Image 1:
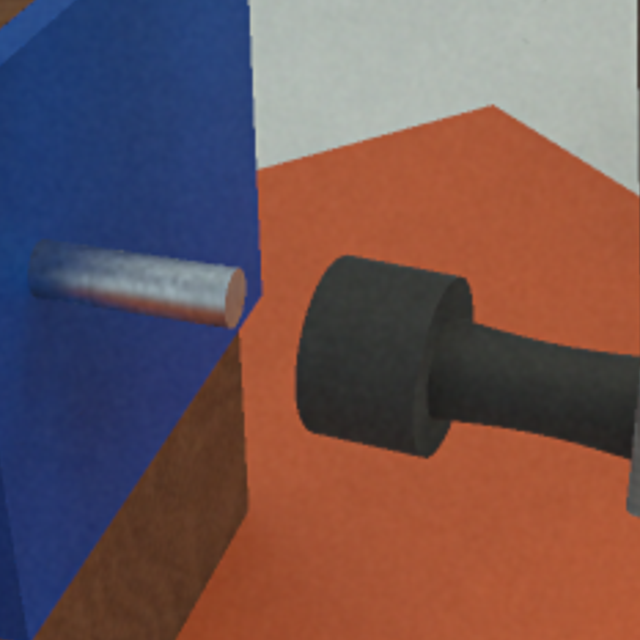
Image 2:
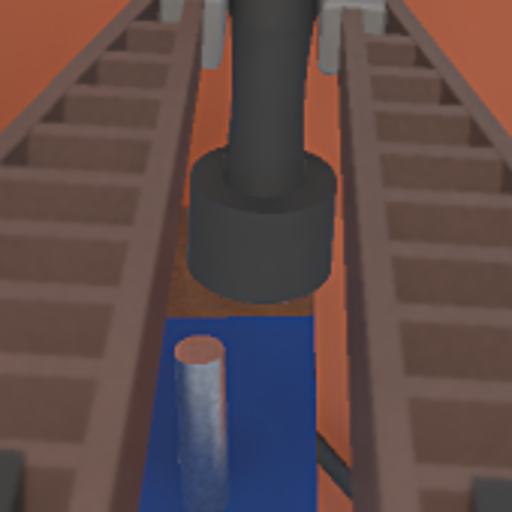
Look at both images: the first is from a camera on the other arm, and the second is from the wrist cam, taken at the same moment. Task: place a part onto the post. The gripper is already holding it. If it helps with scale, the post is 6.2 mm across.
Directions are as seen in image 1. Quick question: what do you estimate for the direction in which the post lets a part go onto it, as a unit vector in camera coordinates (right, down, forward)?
[-0.97, -0.17, 0.20]
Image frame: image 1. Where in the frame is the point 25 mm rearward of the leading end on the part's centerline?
[580, 396]
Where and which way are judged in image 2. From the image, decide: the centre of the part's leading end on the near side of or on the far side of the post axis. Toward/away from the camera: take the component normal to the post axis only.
near side
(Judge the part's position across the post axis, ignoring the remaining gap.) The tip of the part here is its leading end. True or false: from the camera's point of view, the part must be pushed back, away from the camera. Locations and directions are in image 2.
True
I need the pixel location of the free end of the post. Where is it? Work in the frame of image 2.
[199, 349]
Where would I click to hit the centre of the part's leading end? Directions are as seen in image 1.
[329, 344]
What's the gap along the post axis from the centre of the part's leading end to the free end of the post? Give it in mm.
12.5 mm
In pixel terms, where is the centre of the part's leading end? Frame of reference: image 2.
[259, 264]
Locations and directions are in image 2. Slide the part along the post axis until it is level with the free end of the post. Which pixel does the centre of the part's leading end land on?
[262, 356]
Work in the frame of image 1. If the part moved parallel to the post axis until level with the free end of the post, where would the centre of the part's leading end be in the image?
[206, 324]
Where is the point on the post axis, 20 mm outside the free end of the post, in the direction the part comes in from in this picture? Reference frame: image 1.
[425, 328]
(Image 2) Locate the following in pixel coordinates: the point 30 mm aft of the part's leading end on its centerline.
[271, 32]
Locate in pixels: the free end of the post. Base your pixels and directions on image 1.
[235, 298]
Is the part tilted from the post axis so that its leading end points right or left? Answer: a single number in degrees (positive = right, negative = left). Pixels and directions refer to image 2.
-5
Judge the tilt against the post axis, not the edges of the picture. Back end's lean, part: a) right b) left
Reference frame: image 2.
a
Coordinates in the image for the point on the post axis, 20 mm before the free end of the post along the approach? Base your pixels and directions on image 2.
[191, 203]
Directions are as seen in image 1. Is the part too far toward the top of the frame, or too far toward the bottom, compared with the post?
Too far toward the bottom
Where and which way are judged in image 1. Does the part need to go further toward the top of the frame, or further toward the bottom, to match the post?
Further toward the top
